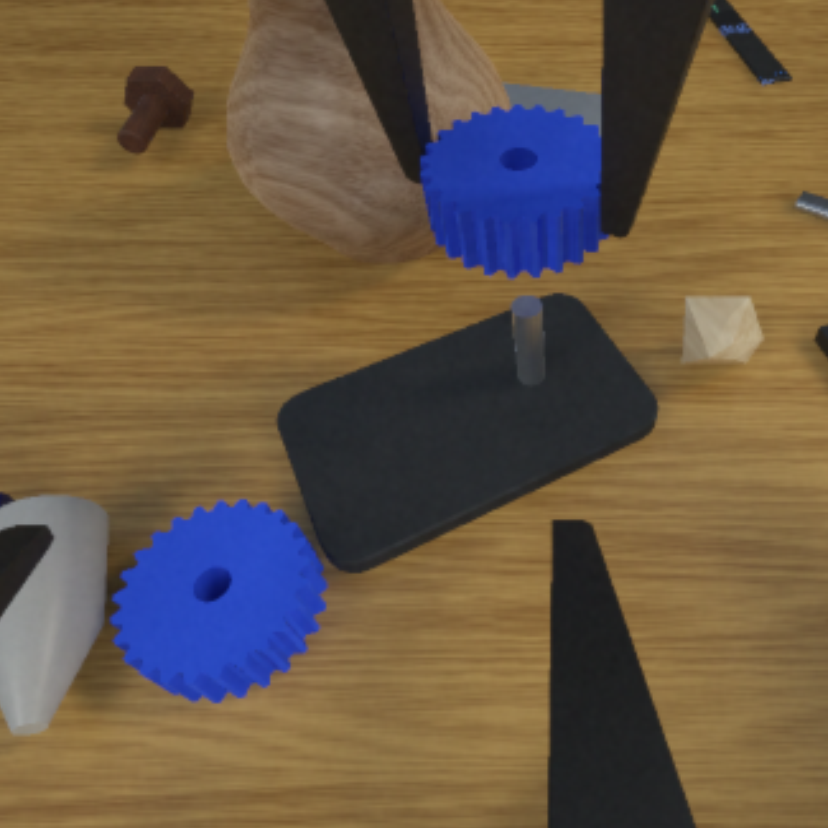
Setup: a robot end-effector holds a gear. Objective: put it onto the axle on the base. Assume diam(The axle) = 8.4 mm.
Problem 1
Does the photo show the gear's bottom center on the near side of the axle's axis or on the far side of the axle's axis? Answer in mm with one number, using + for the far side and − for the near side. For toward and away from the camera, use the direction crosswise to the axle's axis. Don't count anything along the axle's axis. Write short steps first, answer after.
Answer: Bottom at (522, 214), axle at (526, 306)
Gap along the axis ≈ 27.4 mm
Pushed straight on, it lands at (527, 294)
Its miss has a component of 12.0 px to the far side
Scale that way ≈ 2.67 px/mm
Offset = 12.0 / 2.67 = 4.5 mm
Final answer: +4.5
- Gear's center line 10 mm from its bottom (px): (520, 180)
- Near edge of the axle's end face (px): (527, 317)
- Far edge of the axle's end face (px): (525, 295)
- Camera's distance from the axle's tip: 19.5 cm
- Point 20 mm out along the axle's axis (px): (522, 250)
